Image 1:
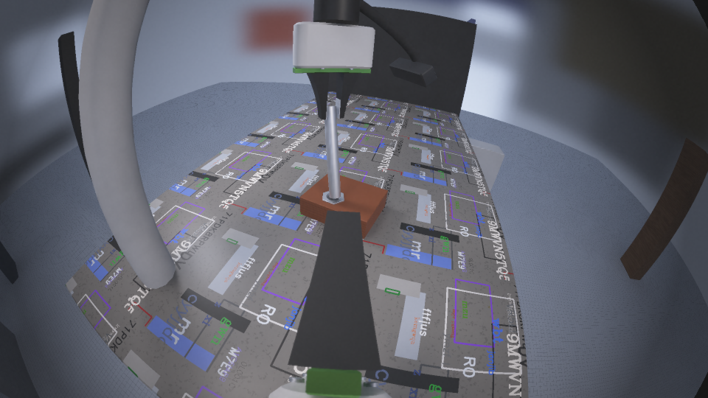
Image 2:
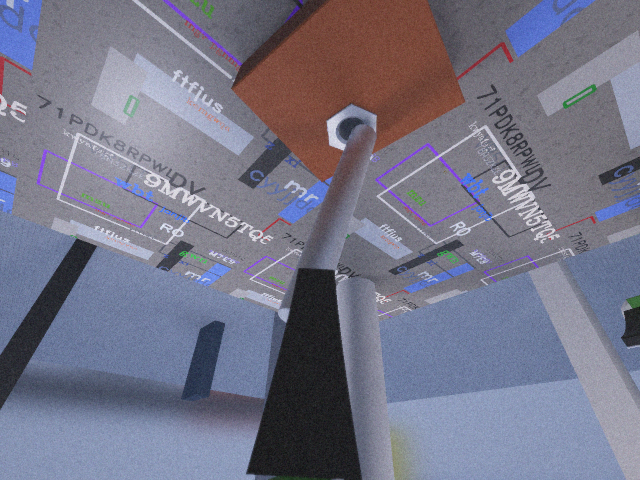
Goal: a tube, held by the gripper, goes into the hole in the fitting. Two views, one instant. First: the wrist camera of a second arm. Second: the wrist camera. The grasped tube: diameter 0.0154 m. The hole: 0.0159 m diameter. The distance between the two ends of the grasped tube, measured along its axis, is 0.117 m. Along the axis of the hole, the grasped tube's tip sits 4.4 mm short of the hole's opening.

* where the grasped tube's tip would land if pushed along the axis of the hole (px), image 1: [335, 199]
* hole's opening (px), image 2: [352, 131]
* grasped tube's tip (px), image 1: [335, 196]
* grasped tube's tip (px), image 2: [363, 136]
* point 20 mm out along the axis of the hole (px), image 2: [353, 152]

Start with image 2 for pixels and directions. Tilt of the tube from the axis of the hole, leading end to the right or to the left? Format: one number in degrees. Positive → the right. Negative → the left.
15

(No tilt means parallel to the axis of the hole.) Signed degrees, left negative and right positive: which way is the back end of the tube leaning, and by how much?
-15°
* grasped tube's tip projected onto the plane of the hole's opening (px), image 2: [362, 132]

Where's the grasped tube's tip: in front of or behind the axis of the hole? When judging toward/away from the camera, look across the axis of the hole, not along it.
behind

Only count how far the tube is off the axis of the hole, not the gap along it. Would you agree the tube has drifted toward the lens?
No

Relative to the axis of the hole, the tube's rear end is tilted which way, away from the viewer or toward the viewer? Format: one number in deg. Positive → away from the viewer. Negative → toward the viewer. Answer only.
-3

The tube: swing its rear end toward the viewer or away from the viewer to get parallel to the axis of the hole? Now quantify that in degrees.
3° away
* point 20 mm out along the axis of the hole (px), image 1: [334, 183]
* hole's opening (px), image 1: [333, 196]
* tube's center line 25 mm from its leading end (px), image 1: [334, 178]
